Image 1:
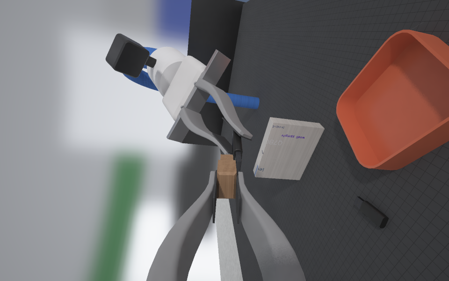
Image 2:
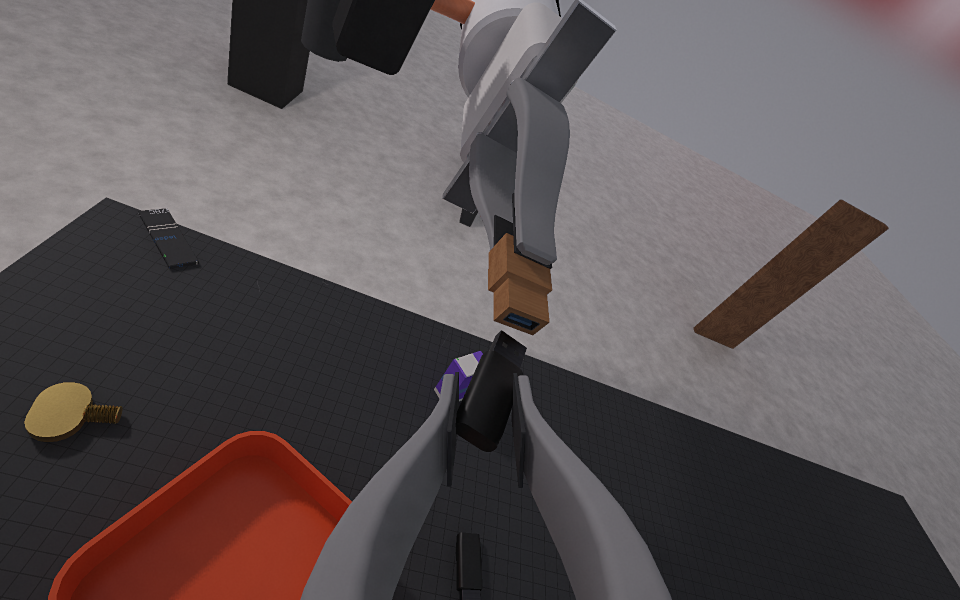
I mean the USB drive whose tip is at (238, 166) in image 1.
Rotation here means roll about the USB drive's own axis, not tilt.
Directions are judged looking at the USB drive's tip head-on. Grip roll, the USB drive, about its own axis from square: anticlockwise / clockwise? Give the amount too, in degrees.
30.8 degrees anticlockwise
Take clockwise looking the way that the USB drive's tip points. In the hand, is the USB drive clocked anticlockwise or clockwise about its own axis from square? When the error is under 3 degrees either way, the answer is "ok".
Clockwise
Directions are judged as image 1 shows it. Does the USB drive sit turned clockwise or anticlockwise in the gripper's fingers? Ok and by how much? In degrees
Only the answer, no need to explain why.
30.8 degrees anticlockwise
